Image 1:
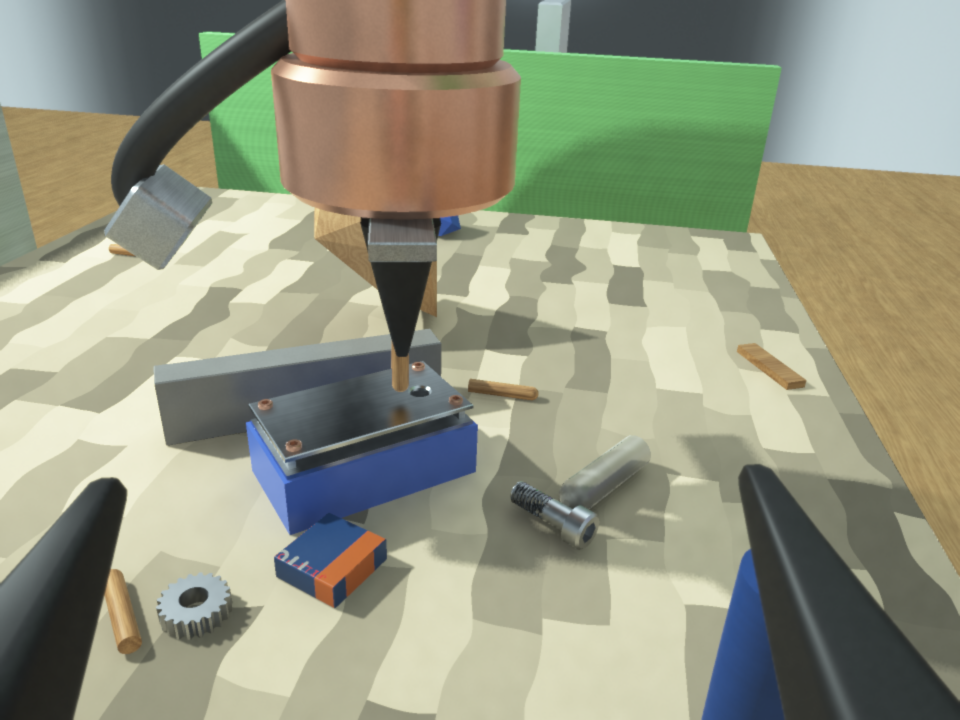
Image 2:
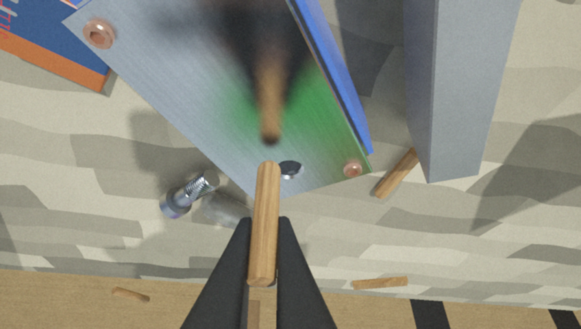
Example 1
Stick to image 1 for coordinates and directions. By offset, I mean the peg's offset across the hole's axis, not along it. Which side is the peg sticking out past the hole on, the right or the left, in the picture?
left

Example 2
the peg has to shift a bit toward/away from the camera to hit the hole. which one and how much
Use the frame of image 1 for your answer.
away, 6 mm

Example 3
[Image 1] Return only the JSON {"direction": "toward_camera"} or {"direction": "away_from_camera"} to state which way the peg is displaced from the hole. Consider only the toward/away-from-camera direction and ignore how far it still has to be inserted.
{"direction": "toward_camera"}
